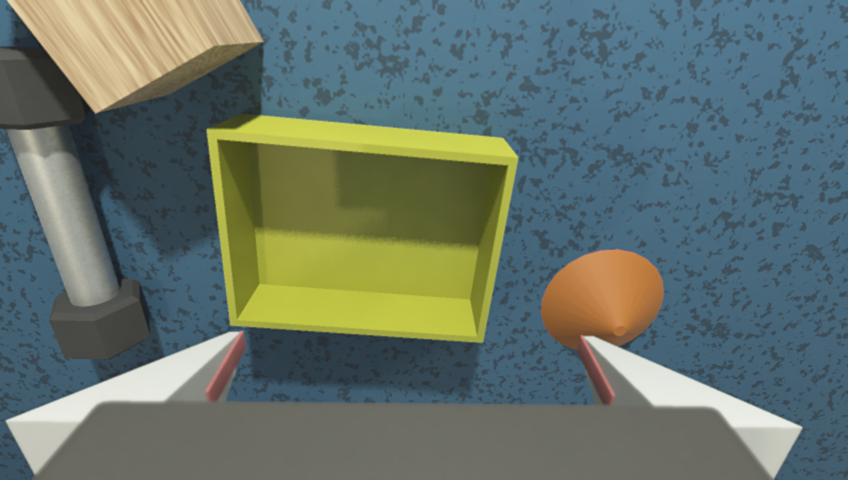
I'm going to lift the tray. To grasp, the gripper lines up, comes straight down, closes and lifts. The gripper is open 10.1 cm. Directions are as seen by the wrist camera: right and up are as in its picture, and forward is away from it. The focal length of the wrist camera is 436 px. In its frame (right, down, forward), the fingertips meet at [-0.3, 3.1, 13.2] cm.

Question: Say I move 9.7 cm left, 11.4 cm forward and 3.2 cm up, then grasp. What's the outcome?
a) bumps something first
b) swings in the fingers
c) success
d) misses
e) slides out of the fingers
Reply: c

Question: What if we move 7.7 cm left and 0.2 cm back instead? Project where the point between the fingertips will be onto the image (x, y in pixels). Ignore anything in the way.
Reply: [154, 342]

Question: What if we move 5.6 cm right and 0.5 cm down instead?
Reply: [596, 357]

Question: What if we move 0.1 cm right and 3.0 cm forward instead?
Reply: [418, 322]

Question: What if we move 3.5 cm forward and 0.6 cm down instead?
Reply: [414, 336]

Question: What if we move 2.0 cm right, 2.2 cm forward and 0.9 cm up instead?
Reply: [472, 301]

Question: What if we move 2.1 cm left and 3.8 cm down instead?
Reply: [344, 466]

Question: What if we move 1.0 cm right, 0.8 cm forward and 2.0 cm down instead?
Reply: [446, 398]

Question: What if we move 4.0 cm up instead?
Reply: [413, 209]
